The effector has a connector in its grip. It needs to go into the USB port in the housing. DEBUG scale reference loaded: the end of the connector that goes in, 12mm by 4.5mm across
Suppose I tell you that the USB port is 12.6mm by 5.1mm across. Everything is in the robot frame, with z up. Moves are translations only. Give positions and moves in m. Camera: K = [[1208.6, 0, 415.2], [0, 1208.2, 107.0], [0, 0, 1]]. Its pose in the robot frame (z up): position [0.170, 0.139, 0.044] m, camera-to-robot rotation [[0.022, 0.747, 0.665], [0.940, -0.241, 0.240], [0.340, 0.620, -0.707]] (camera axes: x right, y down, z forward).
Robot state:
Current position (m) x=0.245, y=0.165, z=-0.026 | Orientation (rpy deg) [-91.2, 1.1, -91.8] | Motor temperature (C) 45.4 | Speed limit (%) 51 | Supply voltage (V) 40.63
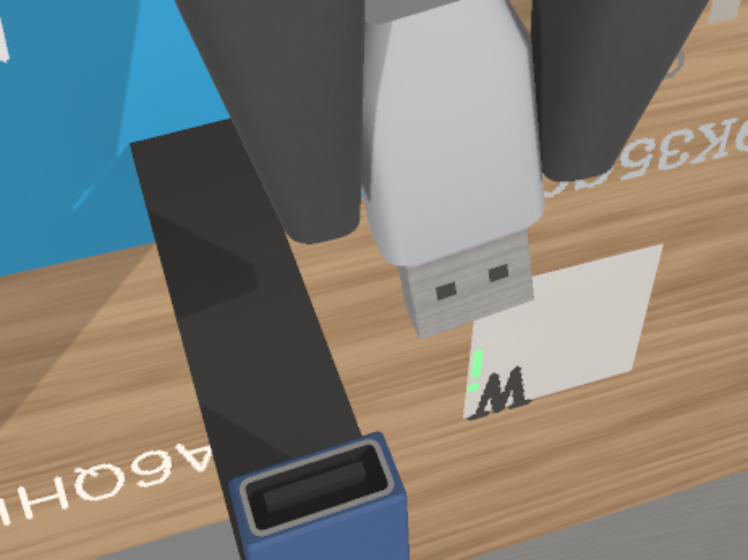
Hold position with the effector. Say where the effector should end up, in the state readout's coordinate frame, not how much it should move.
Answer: x=0.245, y=0.165, z=-0.026
